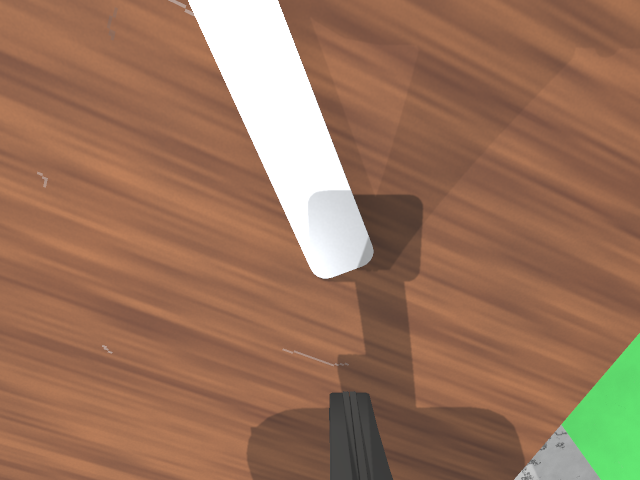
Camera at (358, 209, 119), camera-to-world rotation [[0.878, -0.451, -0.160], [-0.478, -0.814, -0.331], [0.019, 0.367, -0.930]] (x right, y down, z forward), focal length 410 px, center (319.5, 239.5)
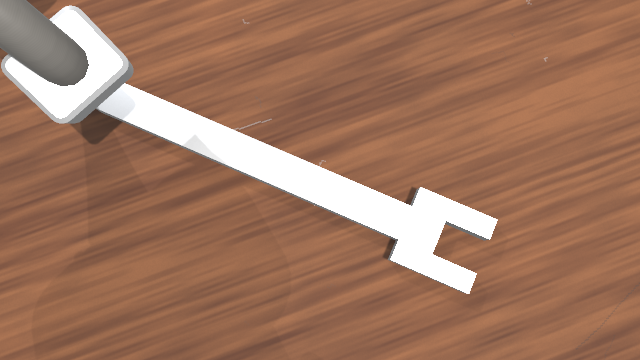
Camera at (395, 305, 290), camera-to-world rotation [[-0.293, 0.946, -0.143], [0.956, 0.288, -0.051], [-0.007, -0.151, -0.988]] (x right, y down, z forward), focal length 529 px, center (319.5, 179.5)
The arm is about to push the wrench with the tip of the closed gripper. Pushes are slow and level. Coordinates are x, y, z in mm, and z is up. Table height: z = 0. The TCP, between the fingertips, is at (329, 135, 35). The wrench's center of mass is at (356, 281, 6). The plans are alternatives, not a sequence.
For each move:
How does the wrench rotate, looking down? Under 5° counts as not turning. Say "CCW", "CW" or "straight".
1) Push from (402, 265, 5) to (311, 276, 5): CW
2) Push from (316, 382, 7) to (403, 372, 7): CW
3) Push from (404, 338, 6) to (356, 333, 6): CCW
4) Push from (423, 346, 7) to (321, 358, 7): CCW
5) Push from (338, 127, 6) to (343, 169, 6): straight
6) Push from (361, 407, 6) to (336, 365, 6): CCW
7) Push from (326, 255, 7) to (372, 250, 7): CCW
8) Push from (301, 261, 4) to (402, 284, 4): CCW
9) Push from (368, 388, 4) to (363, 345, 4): straight
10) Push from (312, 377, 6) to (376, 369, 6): CW
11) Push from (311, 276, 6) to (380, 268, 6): CCW
